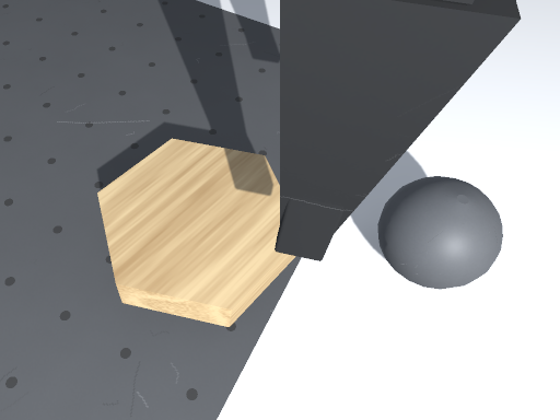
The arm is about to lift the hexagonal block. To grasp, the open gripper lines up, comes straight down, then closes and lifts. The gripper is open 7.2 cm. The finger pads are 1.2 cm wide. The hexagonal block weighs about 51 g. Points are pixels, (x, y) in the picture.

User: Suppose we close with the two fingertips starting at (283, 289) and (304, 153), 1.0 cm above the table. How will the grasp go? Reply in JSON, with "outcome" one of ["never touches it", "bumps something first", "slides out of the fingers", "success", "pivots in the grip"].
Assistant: {"outcome": "slides out of the fingers"}
